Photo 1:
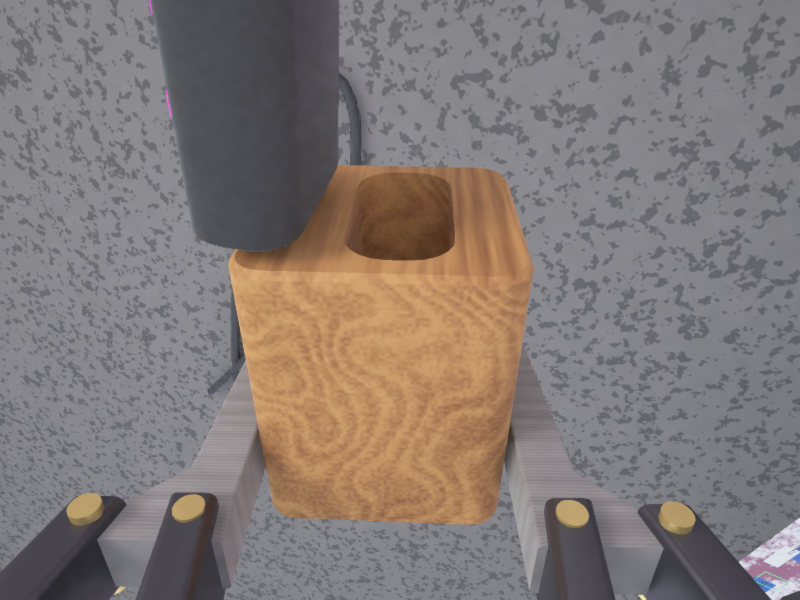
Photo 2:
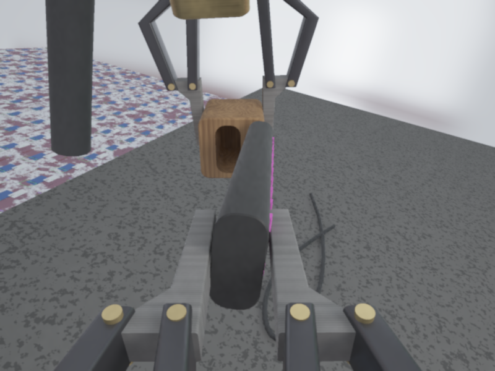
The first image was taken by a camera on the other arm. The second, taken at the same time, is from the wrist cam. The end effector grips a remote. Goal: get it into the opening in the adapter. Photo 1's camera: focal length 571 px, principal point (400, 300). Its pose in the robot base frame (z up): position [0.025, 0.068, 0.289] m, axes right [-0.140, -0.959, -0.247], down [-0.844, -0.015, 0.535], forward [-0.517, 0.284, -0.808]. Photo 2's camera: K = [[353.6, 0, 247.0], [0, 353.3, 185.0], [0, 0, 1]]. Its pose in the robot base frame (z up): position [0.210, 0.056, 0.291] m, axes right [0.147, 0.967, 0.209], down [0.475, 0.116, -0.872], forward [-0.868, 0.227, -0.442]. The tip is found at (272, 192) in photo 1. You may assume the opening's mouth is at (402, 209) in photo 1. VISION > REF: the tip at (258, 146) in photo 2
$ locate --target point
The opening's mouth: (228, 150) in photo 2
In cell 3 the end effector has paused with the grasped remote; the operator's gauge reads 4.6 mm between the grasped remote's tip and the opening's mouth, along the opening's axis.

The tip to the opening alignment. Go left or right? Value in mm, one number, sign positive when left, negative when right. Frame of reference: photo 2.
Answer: +20

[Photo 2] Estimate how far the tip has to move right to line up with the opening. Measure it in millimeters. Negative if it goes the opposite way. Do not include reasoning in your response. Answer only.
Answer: -20

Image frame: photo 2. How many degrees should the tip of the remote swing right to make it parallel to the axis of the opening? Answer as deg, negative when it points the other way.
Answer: -5

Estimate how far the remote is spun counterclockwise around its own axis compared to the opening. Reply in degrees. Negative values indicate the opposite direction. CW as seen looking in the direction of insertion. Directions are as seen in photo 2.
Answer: -6

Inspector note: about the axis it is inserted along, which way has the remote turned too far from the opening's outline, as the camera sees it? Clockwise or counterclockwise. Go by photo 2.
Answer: clockwise

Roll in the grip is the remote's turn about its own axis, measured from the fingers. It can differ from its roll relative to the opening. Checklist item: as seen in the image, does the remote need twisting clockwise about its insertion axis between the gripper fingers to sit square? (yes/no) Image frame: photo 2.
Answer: No

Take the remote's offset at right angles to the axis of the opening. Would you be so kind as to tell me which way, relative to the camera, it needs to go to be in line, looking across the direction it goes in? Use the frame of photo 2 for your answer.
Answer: Away from the camera

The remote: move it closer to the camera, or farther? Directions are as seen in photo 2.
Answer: Farther

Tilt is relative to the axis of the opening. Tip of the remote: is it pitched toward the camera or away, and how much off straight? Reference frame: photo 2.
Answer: Away, 6°

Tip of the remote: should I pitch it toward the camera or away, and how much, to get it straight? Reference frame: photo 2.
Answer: Toward, 6°
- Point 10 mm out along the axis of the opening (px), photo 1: (402, 151)
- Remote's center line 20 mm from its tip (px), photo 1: (262, 61)
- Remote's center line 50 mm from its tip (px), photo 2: (254, 170)
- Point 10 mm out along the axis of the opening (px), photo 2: (227, 155)
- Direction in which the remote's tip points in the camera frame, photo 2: [0.07, -0.36, 0.93]
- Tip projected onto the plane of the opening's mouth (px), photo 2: (258, 143)
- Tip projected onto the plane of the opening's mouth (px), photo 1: (275, 218)
